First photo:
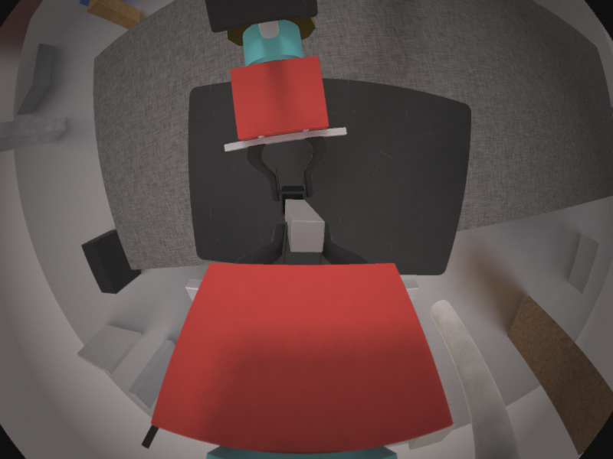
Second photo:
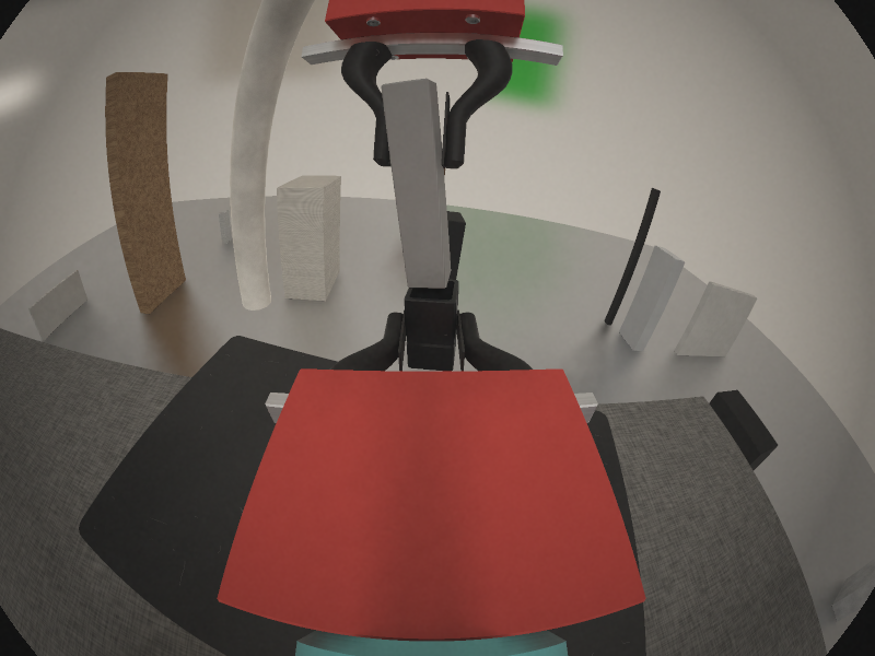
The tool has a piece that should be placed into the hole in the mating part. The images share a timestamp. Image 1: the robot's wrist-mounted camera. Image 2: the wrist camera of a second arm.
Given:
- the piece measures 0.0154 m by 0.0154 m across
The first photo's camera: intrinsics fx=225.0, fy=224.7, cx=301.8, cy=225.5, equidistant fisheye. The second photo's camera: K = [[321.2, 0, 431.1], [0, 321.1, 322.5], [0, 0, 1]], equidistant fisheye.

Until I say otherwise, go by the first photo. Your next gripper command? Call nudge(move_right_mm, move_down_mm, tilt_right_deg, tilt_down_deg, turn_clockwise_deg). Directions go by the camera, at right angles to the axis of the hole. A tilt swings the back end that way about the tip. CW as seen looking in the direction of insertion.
nudge(-1.6, -3.7, -4, 4, -3)

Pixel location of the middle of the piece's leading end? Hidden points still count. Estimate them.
(294, 209)

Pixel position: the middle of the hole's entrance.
(292, 203)

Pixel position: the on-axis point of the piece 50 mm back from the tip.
(301, 223)

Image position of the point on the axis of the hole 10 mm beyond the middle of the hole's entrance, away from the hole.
(292, 206)

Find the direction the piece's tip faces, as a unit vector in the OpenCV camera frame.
[-0.11, -0.24, 0.96]

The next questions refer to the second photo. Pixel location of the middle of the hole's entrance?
(432, 288)

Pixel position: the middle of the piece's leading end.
(430, 279)

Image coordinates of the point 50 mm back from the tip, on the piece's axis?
(417, 155)

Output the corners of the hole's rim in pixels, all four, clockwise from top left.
(416, 279), (454, 281), (451, 300), (409, 297)

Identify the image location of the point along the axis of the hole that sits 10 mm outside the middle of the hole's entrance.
(432, 265)

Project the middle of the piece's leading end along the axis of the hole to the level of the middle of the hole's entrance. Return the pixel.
(430, 284)

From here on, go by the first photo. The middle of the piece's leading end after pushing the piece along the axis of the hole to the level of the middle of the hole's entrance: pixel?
(294, 208)

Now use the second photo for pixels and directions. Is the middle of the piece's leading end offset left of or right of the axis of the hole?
Left

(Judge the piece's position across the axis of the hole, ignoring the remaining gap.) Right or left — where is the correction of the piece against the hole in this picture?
Right
